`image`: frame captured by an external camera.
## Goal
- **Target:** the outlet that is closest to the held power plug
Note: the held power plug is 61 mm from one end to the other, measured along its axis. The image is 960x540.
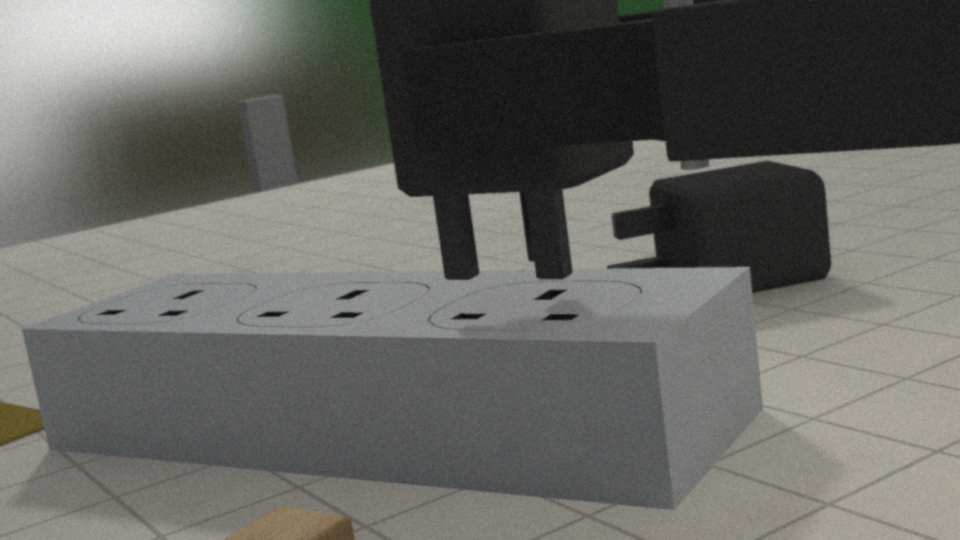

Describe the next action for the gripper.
It's lined up and straight, so guide it straight in.

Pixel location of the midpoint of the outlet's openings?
[534, 304]

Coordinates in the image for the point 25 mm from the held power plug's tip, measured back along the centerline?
[513, 150]

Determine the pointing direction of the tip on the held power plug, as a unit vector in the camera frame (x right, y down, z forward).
[0.14, 0.97, 0.21]

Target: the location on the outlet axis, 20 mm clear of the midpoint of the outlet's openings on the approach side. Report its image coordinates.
[522, 213]

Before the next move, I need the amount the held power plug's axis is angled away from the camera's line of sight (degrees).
78

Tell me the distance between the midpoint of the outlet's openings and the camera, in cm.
26.4 cm

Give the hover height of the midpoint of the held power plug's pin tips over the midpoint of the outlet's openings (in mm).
8.4

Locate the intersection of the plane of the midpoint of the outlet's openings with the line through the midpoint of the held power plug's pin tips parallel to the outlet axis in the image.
[534, 304]
